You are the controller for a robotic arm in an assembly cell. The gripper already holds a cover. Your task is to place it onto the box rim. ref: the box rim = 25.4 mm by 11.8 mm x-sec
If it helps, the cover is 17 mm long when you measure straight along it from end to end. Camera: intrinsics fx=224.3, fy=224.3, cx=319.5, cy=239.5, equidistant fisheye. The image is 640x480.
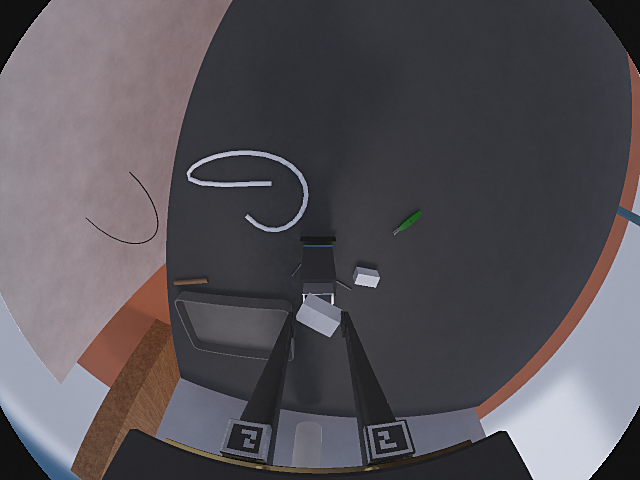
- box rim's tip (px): (318, 299)
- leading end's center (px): (322, 308)
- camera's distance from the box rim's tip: 18.9 cm
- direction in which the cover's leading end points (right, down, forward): [0.23, -0.23, 0.95]
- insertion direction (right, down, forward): [-0.01, -0.40, 0.92]
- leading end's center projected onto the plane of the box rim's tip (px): (321, 296)
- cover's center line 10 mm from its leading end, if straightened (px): (322, 317)
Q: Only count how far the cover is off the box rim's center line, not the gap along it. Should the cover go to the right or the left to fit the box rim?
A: It should go to the left.
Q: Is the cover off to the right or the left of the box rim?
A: It's off to the right.
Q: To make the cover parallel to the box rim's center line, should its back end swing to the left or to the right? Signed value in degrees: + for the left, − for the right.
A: -13
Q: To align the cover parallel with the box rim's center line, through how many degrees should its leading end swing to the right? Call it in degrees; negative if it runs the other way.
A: -13
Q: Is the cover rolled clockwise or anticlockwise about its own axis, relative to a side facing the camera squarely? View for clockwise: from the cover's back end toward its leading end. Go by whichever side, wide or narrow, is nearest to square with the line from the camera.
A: clockwise
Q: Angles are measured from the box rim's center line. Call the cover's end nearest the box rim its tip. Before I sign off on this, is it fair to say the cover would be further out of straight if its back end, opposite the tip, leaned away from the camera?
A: No
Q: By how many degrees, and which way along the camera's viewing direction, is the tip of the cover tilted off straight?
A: 10° away from the camera
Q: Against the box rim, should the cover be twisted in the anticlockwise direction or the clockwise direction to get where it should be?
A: anticlockwise
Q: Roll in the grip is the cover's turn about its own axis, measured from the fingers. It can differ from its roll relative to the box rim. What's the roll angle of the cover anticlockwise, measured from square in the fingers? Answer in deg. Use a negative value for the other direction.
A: -26
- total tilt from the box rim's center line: 17°
